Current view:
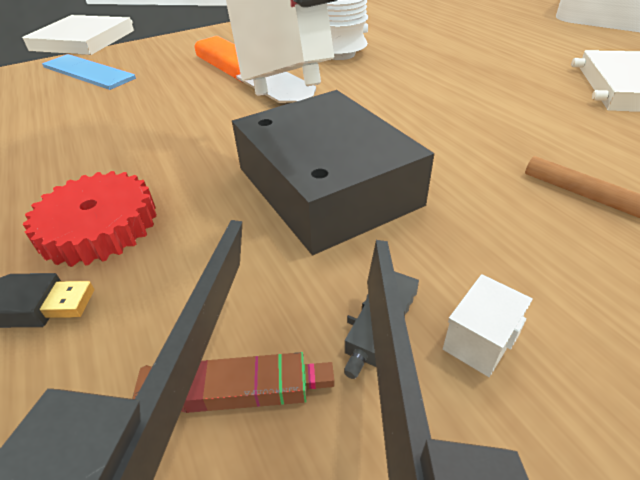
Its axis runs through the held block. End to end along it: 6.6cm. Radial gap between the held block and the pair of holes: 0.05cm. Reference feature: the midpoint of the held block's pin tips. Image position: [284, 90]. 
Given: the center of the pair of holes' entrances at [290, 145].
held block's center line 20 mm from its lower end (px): [274, 32]
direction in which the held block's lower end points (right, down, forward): [0.16, 0.94, 0.30]
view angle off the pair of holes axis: 59.4°
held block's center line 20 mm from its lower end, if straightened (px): [279, 34]
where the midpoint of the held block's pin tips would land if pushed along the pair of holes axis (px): [289, 142]
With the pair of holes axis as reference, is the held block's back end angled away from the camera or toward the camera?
away
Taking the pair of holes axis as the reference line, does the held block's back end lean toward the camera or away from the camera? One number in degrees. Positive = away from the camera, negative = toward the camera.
24.2
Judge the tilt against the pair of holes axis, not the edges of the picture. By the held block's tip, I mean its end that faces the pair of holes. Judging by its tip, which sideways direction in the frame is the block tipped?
Right
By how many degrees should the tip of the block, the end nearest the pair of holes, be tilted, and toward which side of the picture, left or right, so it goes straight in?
4.7° to the left
